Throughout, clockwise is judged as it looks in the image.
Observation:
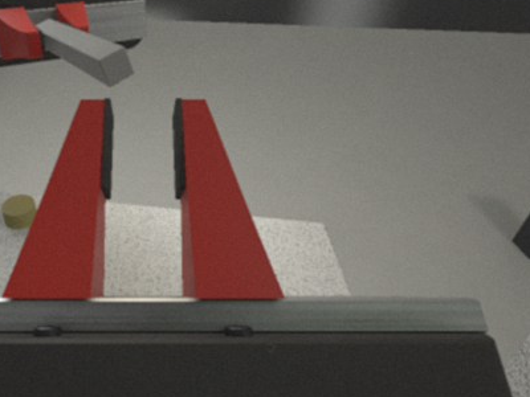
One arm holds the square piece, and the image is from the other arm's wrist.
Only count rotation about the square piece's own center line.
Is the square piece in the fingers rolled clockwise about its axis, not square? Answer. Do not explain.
no
